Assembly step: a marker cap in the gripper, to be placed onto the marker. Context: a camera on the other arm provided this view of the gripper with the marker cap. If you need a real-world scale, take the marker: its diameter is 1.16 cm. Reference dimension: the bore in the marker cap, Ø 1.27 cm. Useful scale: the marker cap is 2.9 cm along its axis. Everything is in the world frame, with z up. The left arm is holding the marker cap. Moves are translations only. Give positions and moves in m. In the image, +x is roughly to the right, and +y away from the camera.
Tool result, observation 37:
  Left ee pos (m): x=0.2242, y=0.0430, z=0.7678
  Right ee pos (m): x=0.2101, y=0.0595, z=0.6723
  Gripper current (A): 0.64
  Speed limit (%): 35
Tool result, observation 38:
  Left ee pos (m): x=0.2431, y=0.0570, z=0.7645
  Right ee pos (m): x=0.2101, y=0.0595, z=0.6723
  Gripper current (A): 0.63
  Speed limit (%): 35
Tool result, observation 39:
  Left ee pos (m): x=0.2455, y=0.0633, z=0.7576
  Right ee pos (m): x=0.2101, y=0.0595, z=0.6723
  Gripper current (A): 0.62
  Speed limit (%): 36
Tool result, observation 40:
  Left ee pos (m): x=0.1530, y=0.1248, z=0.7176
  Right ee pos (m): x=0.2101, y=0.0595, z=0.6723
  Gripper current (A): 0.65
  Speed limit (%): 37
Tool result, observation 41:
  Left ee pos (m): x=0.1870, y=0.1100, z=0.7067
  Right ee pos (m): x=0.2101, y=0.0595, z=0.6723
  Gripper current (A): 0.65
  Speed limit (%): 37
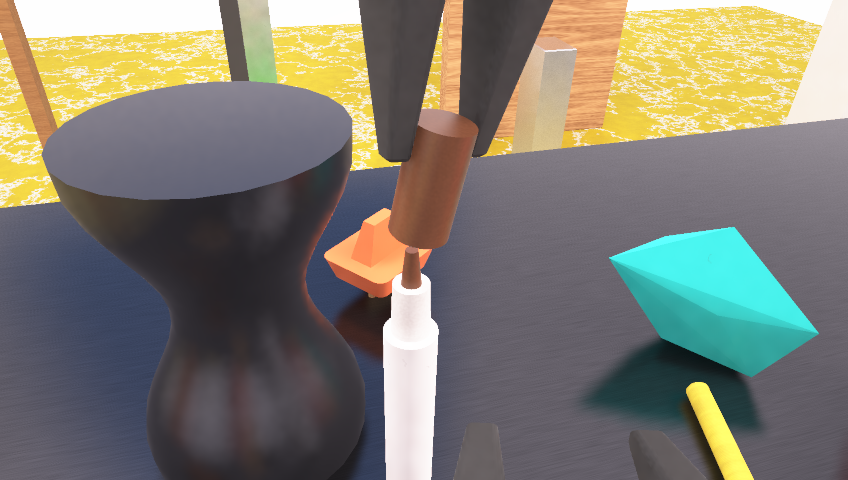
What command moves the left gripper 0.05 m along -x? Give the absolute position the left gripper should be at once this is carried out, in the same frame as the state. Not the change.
x=0.1370, y=0.1100, z=0.7067
